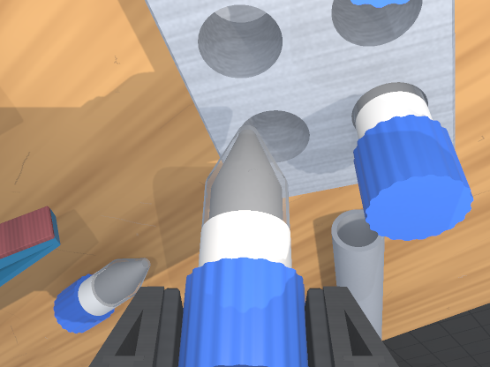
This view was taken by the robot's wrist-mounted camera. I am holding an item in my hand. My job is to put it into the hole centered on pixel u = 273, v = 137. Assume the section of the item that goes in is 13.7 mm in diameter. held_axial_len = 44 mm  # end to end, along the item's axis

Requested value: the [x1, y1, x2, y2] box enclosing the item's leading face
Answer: [238, 125, 257, 137]
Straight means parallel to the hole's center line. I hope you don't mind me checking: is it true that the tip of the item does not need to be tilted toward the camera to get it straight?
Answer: Yes
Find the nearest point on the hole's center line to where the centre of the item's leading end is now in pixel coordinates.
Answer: (275, 169)
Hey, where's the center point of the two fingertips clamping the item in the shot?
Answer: (243, 309)
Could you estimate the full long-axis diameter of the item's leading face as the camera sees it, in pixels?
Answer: 19 px
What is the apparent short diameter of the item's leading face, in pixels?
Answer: 13 px
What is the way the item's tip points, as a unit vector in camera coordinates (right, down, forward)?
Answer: [0.02, -0.80, 0.60]
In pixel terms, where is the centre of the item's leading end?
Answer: (247, 131)
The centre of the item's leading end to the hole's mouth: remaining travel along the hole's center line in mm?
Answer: 8.9 mm
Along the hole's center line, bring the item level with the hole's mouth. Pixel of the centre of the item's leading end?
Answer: (247, 100)
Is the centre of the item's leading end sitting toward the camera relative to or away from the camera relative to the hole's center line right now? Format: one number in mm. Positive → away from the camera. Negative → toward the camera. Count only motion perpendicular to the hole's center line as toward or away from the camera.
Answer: -10.1
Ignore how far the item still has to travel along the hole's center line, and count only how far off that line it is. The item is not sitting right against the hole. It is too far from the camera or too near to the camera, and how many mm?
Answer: Too near to the camera, by 10.1 mm.
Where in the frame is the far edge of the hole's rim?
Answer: (274, 162)
